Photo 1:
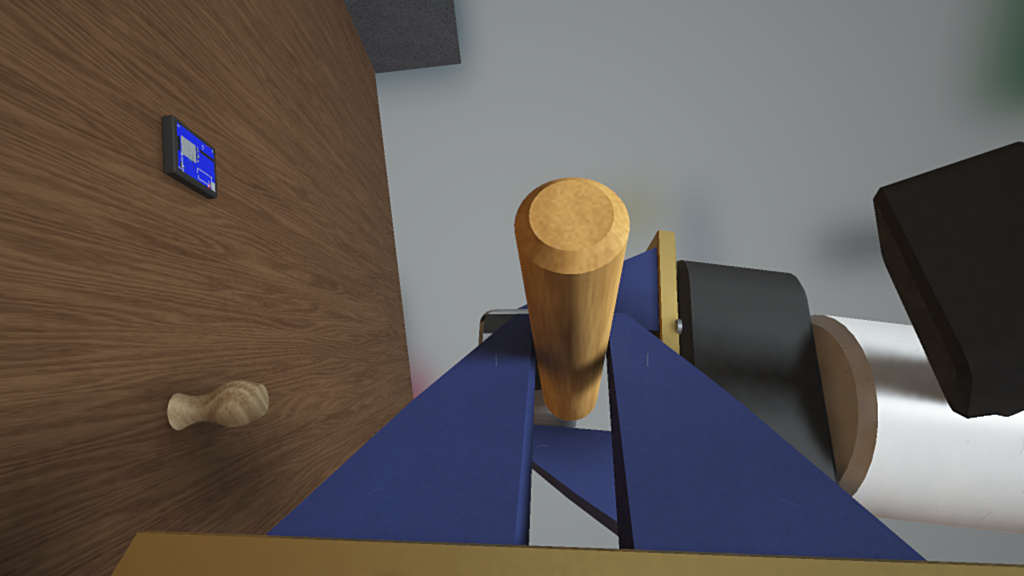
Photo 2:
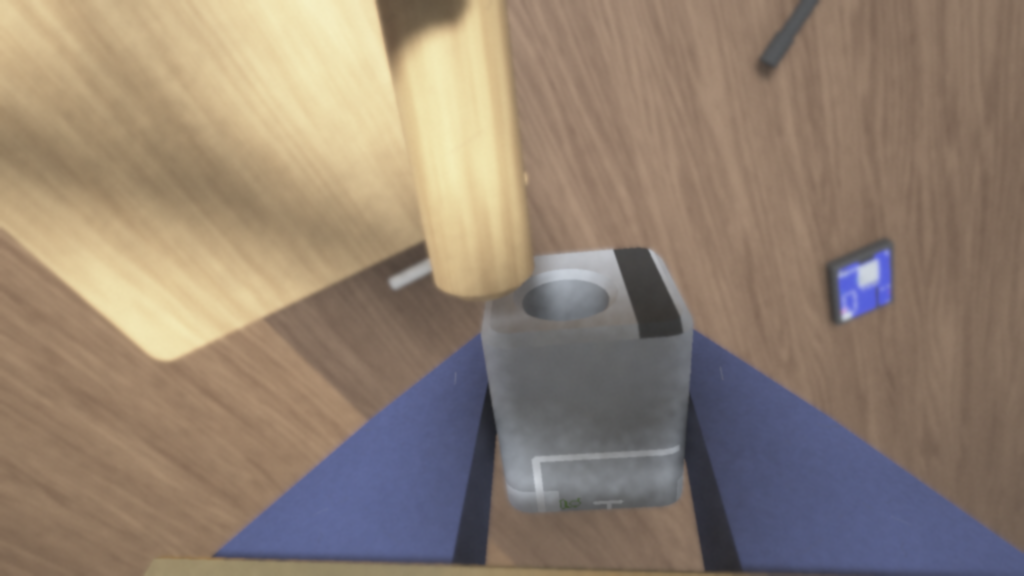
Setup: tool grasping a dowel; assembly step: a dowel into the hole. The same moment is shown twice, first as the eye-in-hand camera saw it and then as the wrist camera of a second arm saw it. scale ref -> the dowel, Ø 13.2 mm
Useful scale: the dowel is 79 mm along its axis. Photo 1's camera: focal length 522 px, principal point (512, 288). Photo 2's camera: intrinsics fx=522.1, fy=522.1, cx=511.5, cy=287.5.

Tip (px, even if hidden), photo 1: (570, 395)
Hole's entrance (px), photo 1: (533, 365)
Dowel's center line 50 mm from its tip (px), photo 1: (570, 316)
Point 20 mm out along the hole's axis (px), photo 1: (527, 338)
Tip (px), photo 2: (486, 283)
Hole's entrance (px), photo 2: (564, 292)
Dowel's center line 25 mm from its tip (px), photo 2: (454, 82)
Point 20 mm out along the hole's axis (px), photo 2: (555, 164)
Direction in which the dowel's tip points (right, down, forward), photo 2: [0.11, 0.87, 0.48]
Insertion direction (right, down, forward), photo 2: [0.11, 0.87, 0.47]
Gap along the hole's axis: 8 mm
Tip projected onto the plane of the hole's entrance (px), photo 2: (493, 333)
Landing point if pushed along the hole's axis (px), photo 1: (570, 403)
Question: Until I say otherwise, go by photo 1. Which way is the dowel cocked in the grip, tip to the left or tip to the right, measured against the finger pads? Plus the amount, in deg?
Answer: 0 degrees
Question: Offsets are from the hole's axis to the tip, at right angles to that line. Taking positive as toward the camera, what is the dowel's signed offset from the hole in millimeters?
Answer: +12 mm
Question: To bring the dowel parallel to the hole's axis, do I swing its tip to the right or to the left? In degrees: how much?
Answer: 0 degrees
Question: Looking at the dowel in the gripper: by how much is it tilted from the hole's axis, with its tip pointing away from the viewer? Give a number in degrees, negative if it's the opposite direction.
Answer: 0
